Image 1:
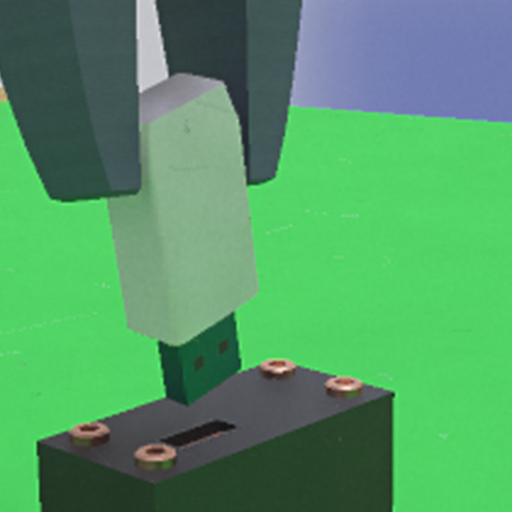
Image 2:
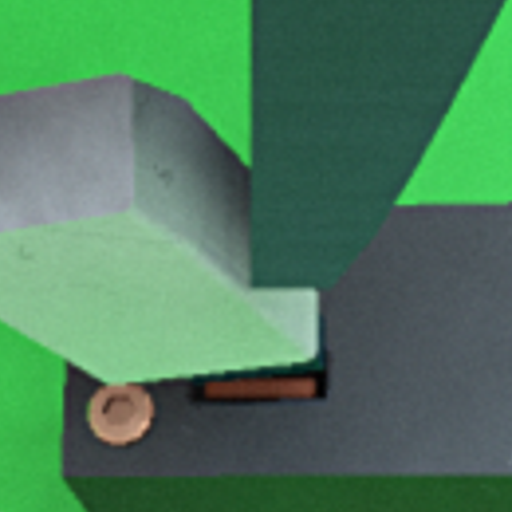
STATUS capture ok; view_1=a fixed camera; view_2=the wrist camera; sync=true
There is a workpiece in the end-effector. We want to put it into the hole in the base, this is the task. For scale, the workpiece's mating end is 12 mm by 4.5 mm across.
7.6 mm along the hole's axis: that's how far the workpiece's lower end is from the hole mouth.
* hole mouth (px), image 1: (199, 434)
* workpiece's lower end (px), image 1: (204, 384)
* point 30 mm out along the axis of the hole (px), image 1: (194, 233)
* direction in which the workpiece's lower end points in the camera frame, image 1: [0.13, 0.86, 0.49]
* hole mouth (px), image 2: (259, 375)
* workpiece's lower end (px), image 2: (258, 351)
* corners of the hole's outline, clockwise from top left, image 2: (192, 350), (328, 348), (327, 400), (190, 401)
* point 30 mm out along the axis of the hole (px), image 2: (218, 231)
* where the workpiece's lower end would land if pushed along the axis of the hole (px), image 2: (266, 382)
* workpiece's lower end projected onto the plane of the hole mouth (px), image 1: (205, 433)
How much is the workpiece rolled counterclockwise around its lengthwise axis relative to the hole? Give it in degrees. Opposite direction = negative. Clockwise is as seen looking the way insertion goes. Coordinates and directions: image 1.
1.8
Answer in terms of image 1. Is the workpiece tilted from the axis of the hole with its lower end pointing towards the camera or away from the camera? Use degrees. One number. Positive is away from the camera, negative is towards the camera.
13.1
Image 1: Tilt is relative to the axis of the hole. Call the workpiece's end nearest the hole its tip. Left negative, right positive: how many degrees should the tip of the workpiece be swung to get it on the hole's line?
-5.8°
